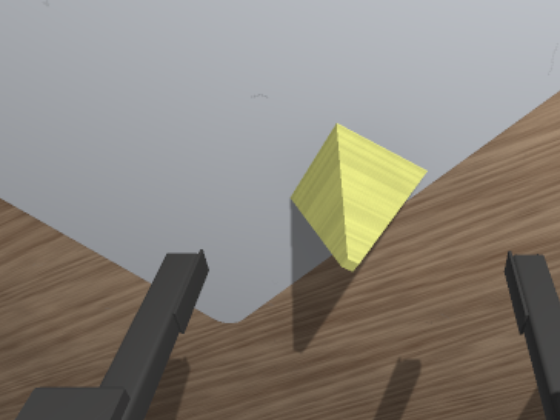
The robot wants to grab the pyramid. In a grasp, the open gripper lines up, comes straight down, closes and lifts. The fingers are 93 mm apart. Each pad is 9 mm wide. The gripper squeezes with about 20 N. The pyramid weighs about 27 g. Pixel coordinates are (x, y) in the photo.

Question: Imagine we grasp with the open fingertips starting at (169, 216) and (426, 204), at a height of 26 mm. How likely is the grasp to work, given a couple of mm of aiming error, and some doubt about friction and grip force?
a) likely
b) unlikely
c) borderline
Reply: c
